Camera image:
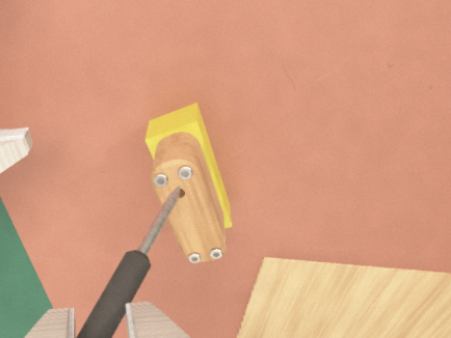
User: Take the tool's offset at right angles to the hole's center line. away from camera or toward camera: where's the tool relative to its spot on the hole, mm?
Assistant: toward camera, 5 mm

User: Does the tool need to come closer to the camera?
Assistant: No.

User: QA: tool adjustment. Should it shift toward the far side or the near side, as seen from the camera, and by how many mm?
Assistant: Far side, 5 mm

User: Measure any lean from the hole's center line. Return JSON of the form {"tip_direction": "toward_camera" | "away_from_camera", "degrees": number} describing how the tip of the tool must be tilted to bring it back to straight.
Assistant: {"tip_direction": "away_from_camera", "degrees": 21}

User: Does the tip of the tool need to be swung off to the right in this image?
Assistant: No.

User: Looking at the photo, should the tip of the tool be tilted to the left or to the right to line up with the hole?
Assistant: To the left.
